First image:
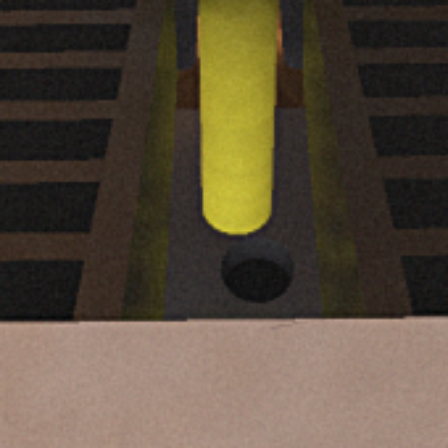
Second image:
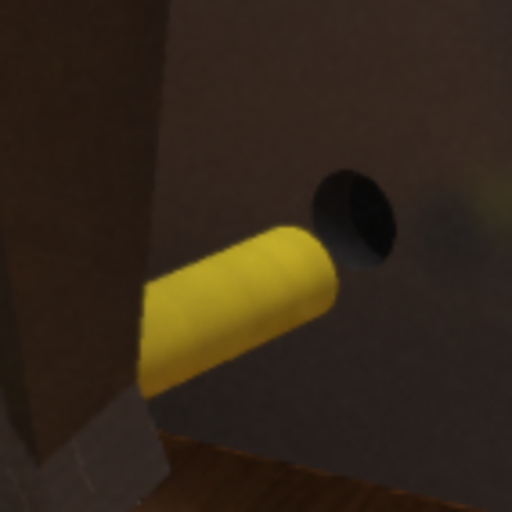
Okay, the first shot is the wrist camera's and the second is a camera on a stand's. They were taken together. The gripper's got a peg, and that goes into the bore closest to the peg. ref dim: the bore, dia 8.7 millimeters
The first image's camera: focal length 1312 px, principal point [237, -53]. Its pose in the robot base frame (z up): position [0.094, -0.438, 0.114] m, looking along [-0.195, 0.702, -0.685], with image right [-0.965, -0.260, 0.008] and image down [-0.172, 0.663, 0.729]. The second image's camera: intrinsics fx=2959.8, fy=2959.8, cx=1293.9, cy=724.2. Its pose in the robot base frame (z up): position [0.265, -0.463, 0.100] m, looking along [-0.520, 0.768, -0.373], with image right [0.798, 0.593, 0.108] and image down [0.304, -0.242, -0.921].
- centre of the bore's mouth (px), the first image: [257, 269]
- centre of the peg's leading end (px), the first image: [237, 206]
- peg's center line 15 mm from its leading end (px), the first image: [237, 114]
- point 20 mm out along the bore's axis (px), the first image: [257, 174]
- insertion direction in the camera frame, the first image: [0.01, 0.68, 0.73]
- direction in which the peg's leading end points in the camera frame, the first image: [0.00, 0.77, 0.64]
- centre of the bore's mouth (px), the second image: [353, 220]
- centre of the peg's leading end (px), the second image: [297, 272]
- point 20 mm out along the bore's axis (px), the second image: [194, 262]
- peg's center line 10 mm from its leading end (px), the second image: [215, 309]
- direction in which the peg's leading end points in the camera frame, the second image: [0.38, -0.43, 0.82]
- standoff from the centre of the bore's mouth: 10.3 mm
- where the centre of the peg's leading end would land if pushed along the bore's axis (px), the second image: [376, 250]
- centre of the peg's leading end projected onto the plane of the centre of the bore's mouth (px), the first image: [237, 253]
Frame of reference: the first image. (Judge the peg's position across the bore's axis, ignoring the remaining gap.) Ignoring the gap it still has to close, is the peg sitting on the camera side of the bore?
No
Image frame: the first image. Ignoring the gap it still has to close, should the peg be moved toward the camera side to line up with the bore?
Yes
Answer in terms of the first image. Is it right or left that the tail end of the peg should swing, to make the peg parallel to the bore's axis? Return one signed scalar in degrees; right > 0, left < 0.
-1
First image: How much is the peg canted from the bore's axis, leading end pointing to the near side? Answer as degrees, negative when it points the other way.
7
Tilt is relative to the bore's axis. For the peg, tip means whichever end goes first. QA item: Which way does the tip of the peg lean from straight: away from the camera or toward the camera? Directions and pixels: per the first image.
The tip leans 7° toward the camera.
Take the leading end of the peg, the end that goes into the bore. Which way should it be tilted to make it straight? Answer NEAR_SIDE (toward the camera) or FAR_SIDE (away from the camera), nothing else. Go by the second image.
FAR_SIDE
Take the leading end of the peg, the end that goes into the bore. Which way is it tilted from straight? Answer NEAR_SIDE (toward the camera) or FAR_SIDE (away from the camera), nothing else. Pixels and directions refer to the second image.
NEAR_SIDE
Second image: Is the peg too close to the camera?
Yes.
